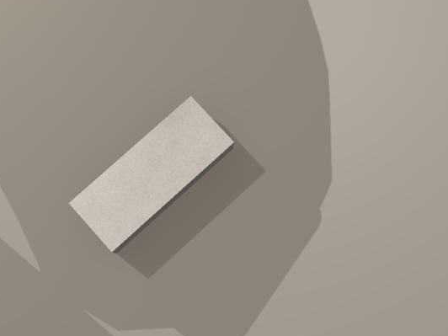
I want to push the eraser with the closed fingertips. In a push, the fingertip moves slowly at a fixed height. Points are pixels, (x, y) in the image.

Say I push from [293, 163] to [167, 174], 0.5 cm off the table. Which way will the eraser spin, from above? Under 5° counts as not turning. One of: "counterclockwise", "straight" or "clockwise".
counterclockwise
